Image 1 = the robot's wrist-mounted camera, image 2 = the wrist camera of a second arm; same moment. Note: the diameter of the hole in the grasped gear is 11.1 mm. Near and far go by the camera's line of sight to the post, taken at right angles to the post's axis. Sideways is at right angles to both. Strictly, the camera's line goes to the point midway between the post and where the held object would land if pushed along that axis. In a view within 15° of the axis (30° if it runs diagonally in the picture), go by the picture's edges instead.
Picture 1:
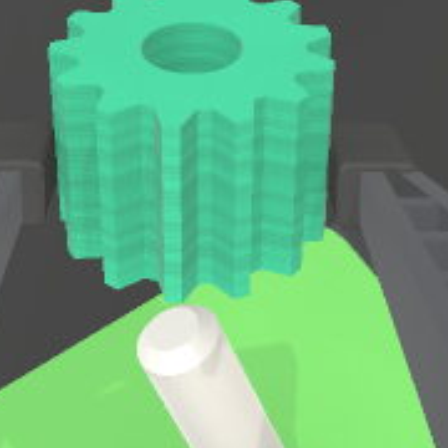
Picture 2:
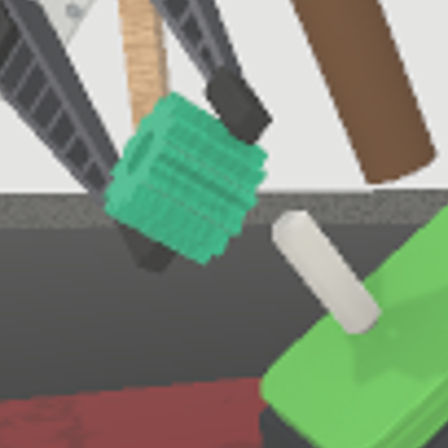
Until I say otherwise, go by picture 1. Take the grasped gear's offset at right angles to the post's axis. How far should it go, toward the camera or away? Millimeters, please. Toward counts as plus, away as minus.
+2.7 mm
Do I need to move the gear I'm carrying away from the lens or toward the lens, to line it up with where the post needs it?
I need to move it toward the lens.
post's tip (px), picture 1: (172, 328)
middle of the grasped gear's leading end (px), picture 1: (193, 215)
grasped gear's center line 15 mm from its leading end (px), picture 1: (192, 109)
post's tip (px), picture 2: (284, 219)
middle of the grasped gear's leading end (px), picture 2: (229, 205)
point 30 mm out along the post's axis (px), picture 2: (205, 117)
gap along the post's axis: 12.1 mm
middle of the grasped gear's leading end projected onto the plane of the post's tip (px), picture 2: (261, 244)
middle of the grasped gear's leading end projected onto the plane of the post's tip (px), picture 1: (226, 281)
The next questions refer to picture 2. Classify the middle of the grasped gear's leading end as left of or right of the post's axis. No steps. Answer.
left
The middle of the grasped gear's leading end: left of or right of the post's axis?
left
